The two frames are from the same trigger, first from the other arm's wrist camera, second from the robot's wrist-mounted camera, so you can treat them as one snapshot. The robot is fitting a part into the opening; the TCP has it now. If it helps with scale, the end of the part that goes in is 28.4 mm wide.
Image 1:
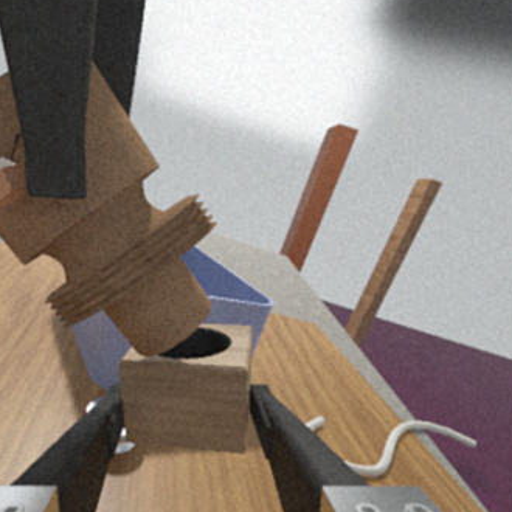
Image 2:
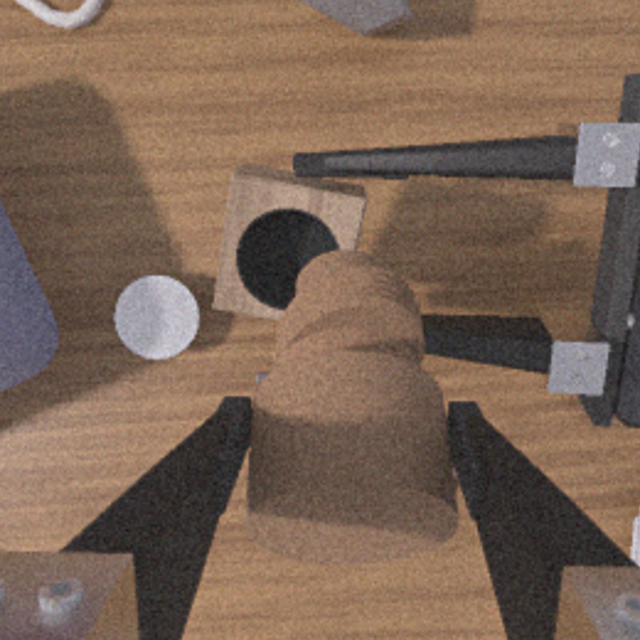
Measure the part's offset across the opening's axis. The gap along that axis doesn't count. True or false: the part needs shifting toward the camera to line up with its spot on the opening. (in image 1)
False

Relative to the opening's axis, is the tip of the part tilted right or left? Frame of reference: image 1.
Right

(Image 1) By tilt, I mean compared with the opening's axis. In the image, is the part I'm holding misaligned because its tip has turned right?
Yes

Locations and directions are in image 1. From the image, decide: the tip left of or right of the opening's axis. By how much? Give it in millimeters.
4.1 mm left

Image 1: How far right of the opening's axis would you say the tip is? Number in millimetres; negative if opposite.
-4.1
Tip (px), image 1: [175, 329]
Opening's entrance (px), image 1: [188, 341]
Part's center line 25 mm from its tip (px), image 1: [127, 264]
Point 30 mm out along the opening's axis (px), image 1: [185, 259]
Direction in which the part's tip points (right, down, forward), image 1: [0.56, 0.76, 0.32]
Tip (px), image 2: [345, 282]
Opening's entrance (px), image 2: [288, 260]
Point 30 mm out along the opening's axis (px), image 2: [279, 287]
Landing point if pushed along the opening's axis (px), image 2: [345, 273]
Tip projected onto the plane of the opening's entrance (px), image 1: [176, 361]

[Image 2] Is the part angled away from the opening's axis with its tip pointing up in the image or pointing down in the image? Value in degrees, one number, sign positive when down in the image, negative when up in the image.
-33

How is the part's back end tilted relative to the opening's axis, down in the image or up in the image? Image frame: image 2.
Down

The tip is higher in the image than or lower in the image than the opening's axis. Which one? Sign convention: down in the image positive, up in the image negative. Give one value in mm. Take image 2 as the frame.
3.8

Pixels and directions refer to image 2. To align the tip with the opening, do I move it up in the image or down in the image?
Up
